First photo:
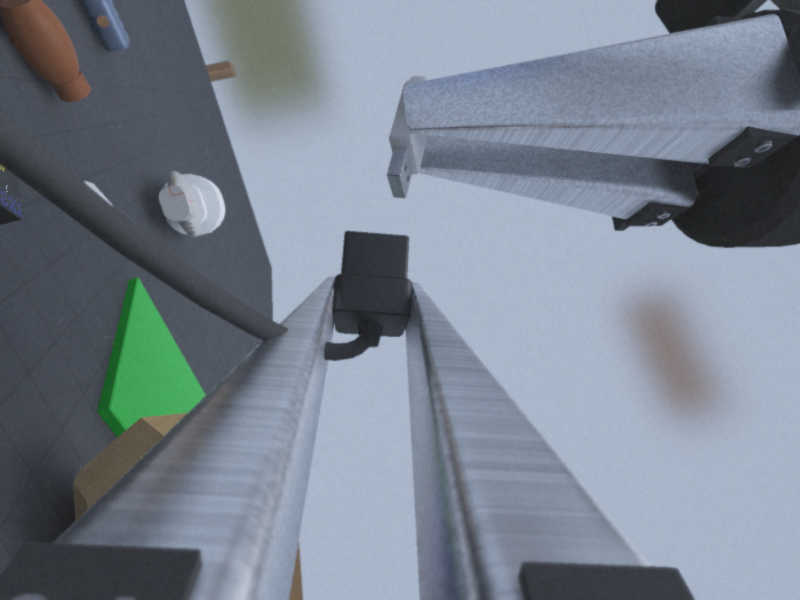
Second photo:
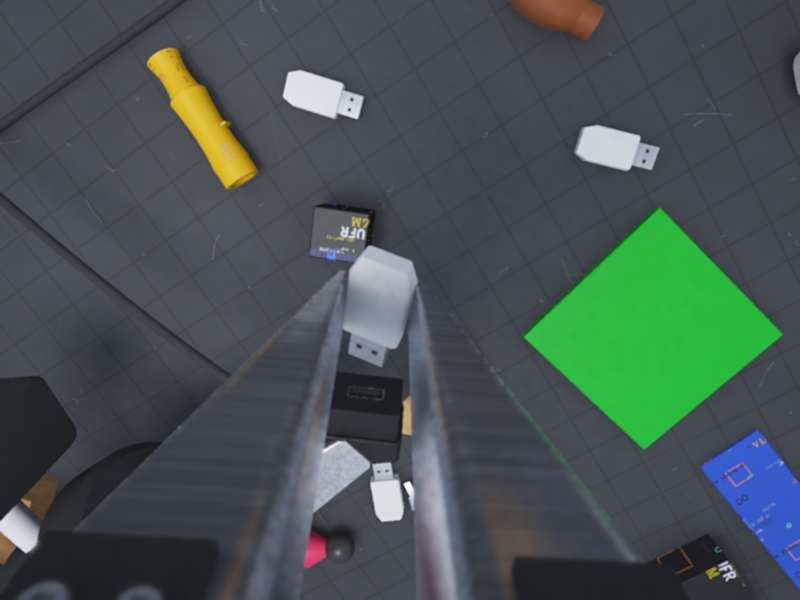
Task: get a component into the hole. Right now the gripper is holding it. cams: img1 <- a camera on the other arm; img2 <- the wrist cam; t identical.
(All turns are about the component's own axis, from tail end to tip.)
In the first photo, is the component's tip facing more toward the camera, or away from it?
toward
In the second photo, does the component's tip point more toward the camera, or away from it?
away
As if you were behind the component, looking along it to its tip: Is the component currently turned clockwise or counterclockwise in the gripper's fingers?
clockwise
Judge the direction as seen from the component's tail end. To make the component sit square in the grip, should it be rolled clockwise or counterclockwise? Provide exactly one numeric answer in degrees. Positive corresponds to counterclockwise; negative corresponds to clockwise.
19
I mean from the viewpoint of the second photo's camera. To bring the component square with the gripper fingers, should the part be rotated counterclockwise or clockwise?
counterclockwise
